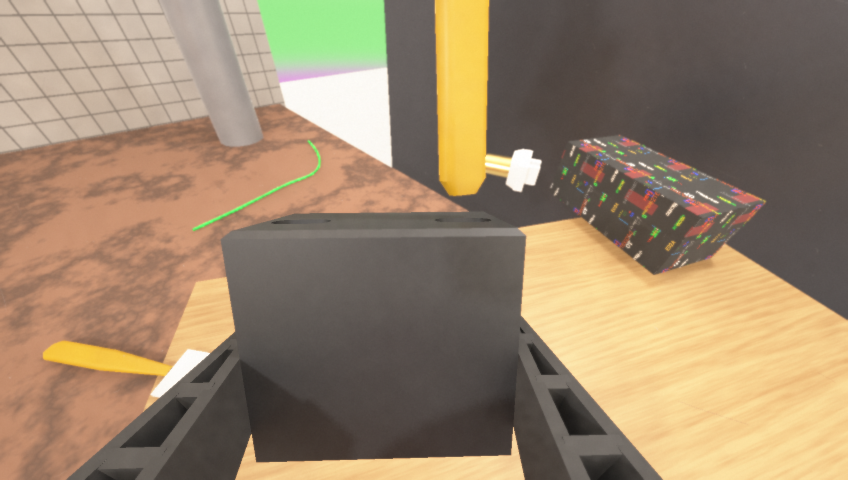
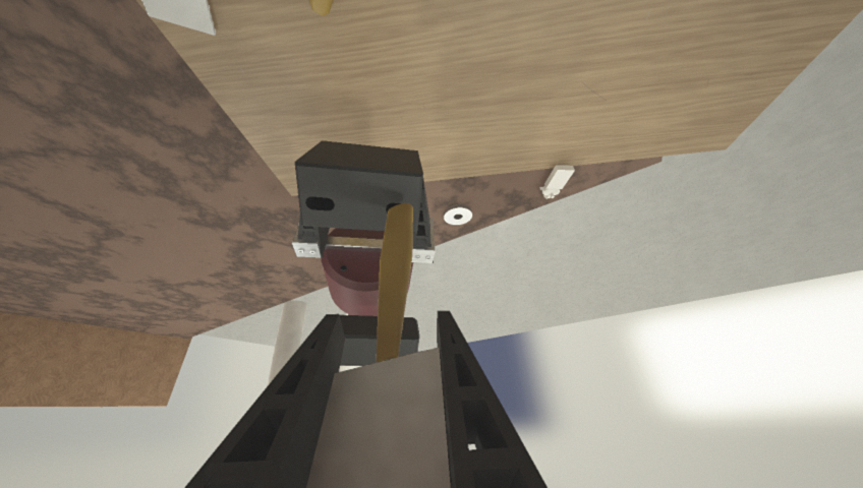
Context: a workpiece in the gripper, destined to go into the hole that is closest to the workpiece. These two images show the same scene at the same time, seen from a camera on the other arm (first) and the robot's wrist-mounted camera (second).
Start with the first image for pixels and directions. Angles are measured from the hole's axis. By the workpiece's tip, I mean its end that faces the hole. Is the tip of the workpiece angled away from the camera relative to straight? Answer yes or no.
yes

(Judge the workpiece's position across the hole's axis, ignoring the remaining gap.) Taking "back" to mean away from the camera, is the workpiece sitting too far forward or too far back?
too far back

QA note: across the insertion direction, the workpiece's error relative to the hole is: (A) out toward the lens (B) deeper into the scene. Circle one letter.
B
